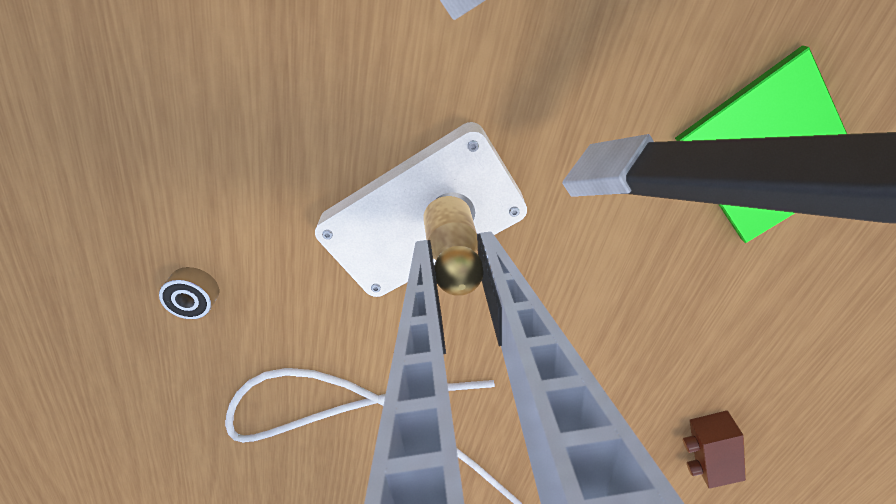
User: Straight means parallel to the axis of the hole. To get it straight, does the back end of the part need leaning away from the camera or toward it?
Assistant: Toward the camera
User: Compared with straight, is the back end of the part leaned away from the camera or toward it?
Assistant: Away from the camera
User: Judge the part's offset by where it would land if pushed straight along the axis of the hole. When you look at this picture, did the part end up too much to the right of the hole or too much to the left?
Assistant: left
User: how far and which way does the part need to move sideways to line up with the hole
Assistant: 2.1 mm right
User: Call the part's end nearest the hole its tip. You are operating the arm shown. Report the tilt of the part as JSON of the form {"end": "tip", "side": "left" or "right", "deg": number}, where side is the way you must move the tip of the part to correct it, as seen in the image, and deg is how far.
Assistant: {"end": "tip", "side": "right", "deg": 5}
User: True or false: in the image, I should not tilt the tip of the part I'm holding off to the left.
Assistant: True
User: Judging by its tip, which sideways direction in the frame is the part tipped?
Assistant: Left
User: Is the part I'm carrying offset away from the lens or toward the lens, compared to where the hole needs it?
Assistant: It's offset toward the lens.
